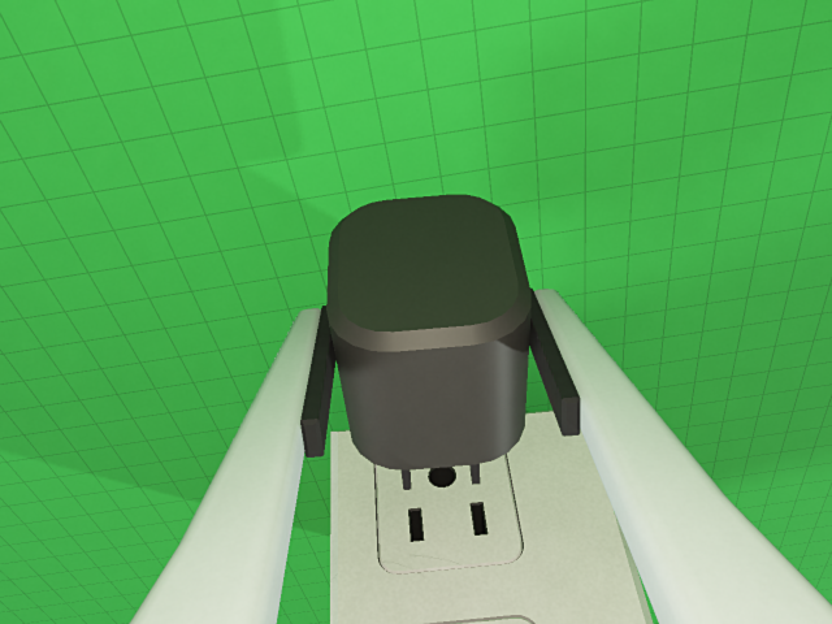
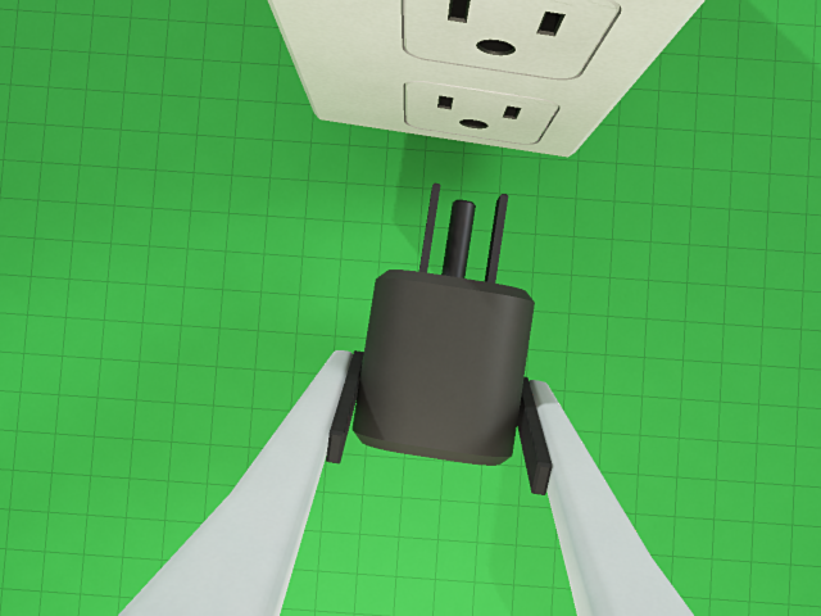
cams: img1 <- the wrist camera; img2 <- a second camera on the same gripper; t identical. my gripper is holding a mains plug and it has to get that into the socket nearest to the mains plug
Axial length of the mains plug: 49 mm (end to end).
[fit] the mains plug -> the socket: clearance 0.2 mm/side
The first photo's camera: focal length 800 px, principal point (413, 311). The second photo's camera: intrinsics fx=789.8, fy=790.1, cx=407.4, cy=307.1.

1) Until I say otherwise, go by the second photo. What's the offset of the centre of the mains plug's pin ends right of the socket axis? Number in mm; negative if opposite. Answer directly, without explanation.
0.6
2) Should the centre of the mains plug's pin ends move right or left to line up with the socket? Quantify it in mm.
Left, 0.6 mm
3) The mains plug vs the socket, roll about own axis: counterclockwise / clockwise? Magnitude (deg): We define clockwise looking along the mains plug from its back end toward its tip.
Clockwise, 1 degree
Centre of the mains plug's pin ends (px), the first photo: (438, 451)
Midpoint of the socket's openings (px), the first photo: (444, 499)
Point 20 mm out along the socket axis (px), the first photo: (441, 440)
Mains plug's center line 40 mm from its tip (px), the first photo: (427, 300)
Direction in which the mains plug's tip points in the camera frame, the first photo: [0.06, 0.72, 0.69]
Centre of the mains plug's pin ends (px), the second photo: (467, 196)
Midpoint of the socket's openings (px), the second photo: (476, 115)
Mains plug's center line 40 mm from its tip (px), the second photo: (436, 399)
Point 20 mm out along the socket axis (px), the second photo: (460, 216)
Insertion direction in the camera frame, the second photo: [0.15, -0.99, 0.05]
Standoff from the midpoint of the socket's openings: 15.9 mm
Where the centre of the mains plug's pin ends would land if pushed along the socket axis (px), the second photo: (479, 117)
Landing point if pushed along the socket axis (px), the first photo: (441, 497)
